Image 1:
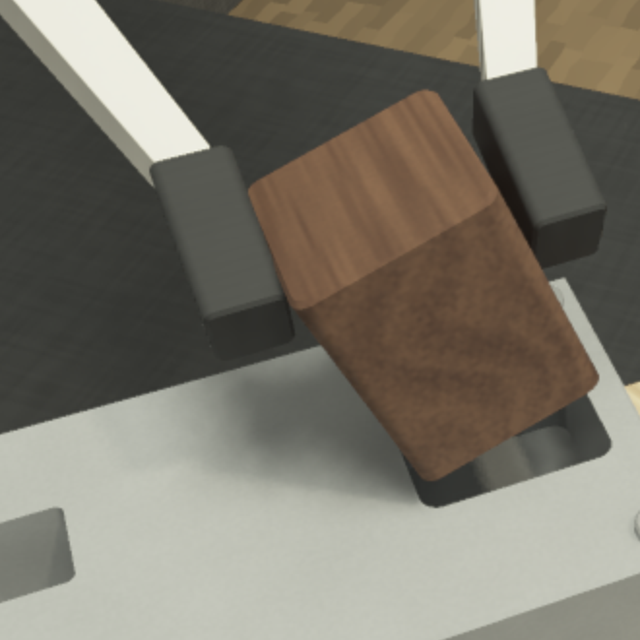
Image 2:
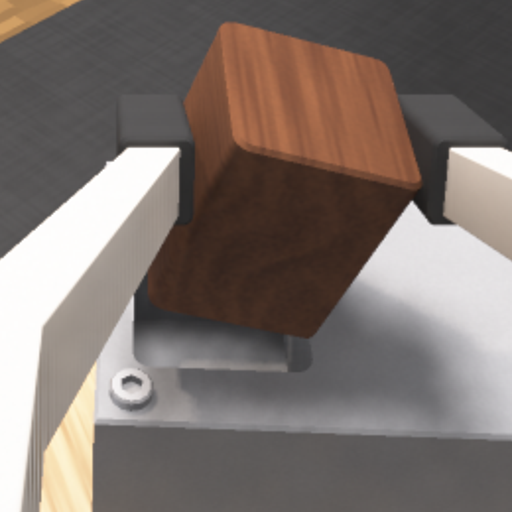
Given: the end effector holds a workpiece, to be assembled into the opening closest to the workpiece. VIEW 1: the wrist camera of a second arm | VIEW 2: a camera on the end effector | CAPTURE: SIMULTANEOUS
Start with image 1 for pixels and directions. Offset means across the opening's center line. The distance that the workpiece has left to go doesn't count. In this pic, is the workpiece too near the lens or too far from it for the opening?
Too near

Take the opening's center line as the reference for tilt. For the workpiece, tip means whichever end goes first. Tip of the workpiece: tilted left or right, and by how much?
Right by 17°

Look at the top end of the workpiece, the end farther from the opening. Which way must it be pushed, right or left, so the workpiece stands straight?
Right

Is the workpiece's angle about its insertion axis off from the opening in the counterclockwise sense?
Yes.

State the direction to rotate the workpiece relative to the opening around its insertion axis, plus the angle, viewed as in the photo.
clockwise, 2°

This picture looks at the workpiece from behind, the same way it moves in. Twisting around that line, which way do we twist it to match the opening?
Clockwise.
